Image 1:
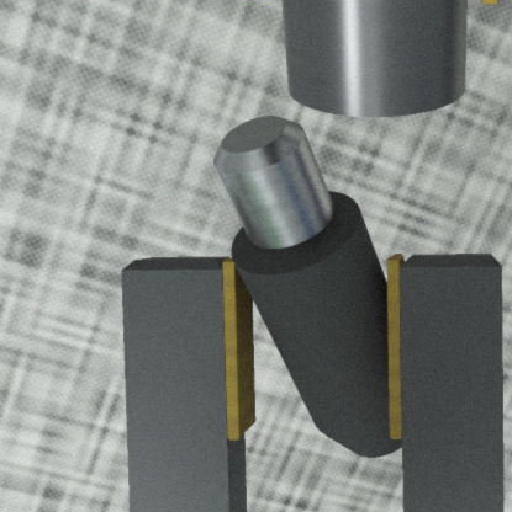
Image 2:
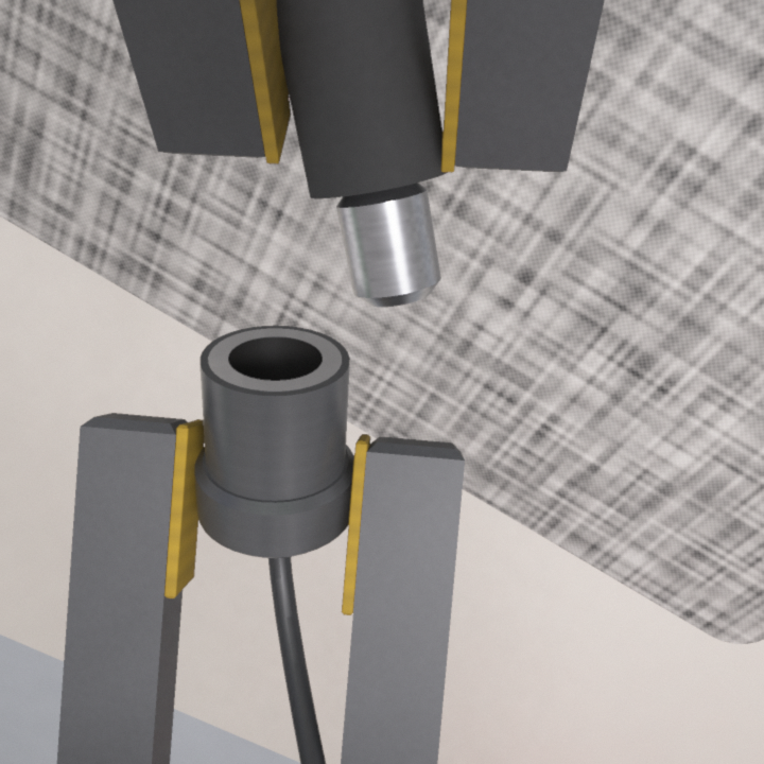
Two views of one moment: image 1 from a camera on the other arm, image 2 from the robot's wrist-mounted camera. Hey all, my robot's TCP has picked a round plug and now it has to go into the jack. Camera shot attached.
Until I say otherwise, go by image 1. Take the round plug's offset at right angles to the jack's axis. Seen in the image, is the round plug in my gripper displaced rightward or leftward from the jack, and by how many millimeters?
Leftward, 14 mm
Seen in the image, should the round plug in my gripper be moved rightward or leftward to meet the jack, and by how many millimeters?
Rightward, 14 mm
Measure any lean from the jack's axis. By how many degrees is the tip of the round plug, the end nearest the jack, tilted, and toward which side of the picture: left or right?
16° to the left
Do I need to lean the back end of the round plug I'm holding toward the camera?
Yes.
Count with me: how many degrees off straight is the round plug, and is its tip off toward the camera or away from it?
7 degrees, toward the camera.
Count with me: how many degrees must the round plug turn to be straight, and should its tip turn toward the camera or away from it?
7 degrees, away from the camera.
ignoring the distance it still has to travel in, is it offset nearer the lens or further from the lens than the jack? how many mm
further from the lens, 7 mm
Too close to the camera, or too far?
Too far.
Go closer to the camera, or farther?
Closer.
